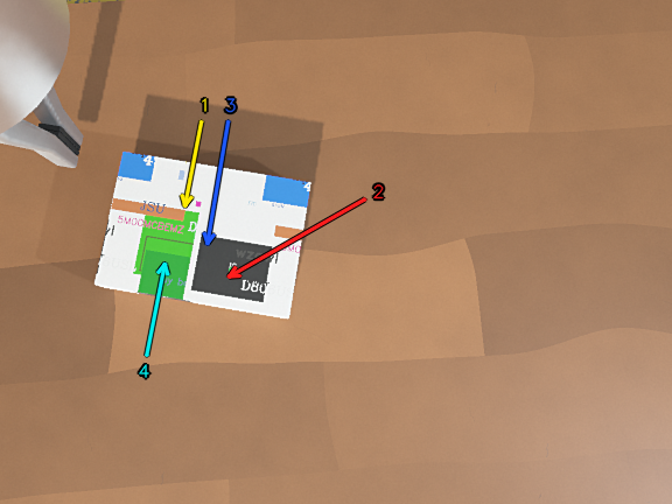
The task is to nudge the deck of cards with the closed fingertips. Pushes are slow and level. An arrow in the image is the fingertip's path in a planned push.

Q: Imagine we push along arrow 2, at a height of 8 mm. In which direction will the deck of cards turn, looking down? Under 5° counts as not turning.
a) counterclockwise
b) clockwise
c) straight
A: b
